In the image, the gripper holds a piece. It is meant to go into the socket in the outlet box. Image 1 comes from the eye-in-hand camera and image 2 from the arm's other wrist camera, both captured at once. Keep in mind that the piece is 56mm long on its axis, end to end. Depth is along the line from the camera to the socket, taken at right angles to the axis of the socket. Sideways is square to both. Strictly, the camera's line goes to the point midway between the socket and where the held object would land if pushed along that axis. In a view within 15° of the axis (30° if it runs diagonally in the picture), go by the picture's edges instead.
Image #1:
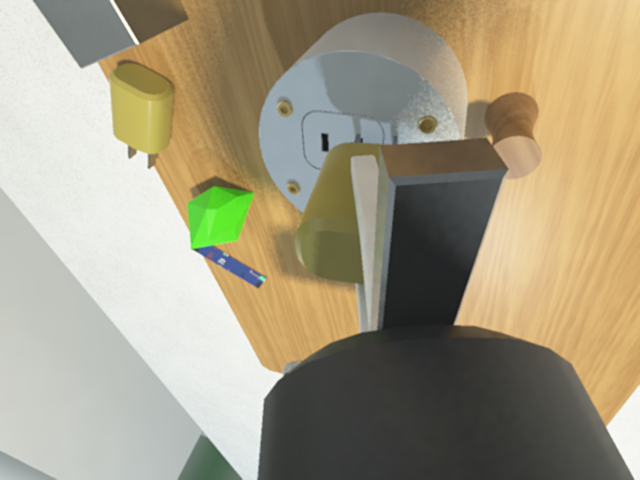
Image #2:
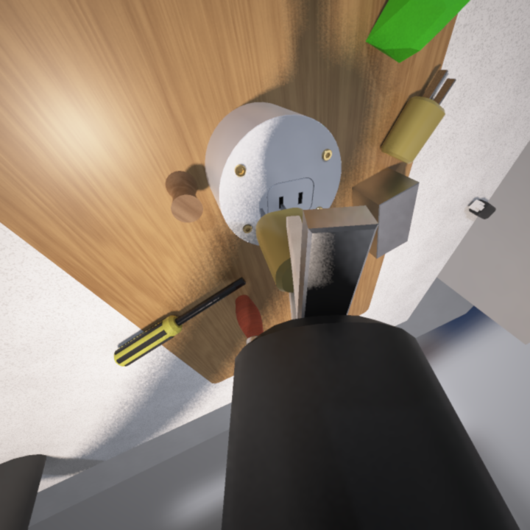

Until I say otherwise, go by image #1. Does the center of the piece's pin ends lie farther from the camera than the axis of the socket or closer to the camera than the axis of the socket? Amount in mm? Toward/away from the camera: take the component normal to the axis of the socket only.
7.7 mm closer
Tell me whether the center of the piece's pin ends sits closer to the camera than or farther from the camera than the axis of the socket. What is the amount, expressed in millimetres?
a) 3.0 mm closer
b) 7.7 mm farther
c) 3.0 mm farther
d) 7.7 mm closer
d
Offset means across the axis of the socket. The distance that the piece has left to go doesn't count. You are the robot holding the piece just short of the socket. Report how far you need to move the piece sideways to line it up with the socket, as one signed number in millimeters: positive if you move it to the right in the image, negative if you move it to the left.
-10.9 mm
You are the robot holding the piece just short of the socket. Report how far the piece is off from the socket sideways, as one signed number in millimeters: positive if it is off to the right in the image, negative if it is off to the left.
+10.9 mm
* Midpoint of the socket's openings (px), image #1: (341, 145)
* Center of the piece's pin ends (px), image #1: (376, 142)
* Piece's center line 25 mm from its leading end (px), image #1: (367, 184)
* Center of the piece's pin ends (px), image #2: (271, 210)
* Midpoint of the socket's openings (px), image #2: (290, 200)
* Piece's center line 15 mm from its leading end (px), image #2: (279, 223)
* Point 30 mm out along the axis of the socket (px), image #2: (316, 226)
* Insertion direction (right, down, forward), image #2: [-0.36, -0.64, 0.68]
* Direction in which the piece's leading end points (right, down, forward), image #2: [-0.28, -0.66, 0.70]
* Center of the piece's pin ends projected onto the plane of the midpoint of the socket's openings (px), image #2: (271, 210)
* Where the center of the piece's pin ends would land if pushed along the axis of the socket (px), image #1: (377, 141)
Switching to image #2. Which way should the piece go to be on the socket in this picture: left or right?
right
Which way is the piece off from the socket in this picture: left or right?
left
